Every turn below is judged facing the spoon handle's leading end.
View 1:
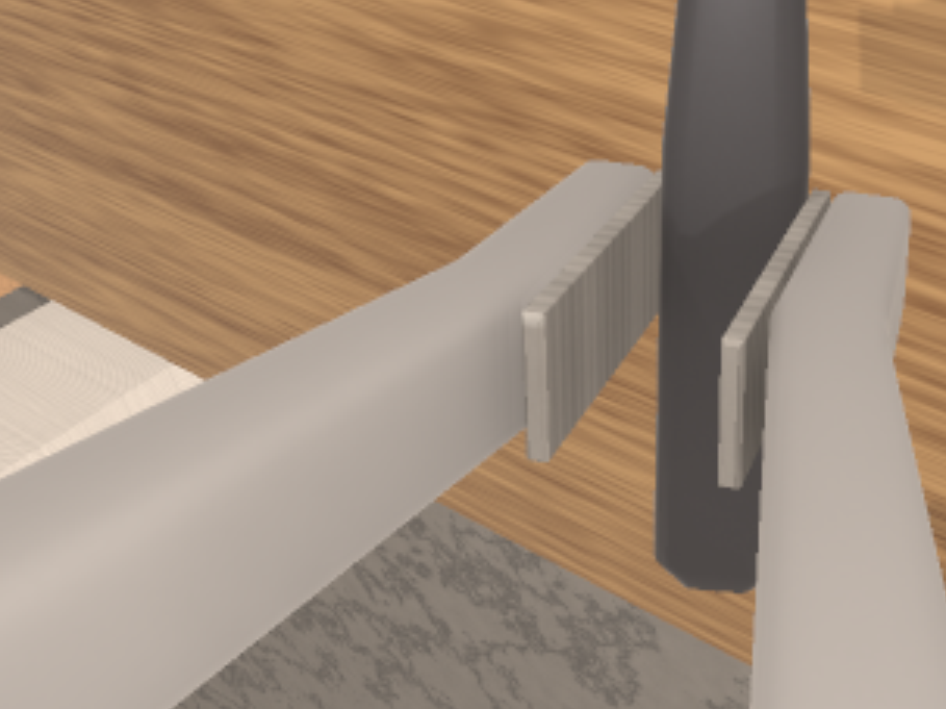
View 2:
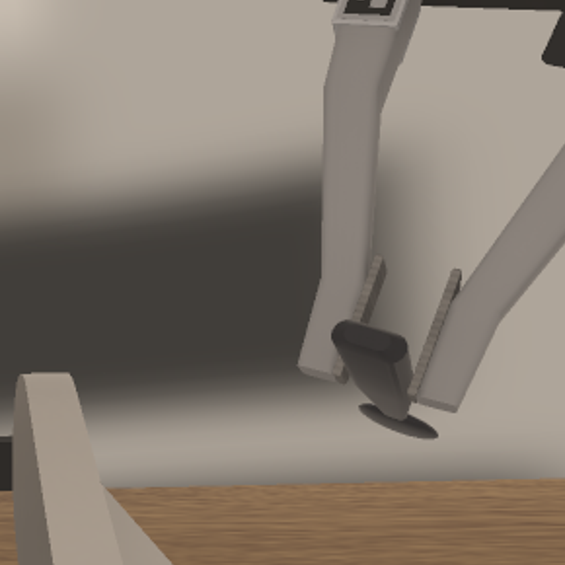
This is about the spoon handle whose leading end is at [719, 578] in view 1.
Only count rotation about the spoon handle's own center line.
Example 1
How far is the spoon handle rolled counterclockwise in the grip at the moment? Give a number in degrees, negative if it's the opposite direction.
-5
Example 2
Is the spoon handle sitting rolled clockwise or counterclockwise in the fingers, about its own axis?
clockwise
